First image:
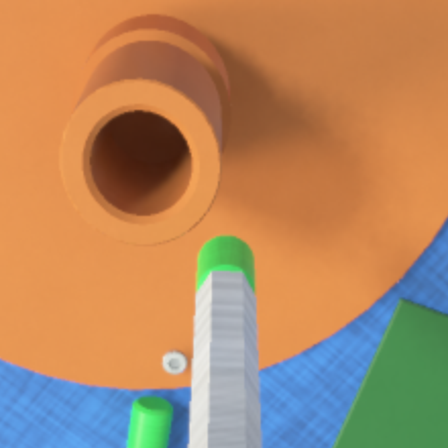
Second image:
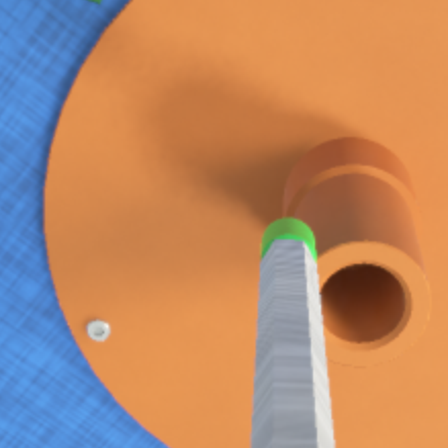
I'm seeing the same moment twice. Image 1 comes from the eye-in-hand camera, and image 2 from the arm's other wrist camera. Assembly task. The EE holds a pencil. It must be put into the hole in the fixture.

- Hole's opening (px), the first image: x=140, y=166
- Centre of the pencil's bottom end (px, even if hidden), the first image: x=226, y=259
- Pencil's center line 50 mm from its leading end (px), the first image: x=225, y=406
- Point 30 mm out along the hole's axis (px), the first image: x=130, y=215
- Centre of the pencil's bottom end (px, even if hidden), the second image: x=288, y=242
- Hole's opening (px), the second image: x=361, y=306
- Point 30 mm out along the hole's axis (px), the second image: x=370, y=378
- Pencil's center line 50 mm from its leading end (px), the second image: x=290, y=330
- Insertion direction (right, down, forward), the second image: [-0.01, -0.51, 0.86]
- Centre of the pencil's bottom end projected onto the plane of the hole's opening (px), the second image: x=288, y=235
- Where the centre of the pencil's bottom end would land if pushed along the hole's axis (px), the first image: x=226, y=253
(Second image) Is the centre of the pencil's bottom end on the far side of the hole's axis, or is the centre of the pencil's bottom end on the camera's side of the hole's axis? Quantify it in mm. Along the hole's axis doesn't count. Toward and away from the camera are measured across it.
Camera's side, 17 mm
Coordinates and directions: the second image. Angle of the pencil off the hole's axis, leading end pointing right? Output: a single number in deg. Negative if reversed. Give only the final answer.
-1
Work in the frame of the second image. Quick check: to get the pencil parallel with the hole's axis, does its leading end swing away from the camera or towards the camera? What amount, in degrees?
Towards, 7 degrees
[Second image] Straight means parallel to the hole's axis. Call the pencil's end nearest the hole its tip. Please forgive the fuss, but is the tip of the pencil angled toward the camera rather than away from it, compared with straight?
No
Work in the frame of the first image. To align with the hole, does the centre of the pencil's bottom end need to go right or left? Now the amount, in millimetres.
Left, 17 mm
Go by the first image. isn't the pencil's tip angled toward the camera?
yes
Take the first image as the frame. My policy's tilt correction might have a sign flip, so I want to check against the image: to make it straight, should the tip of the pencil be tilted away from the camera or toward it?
The tip should be tilted away from the camera.
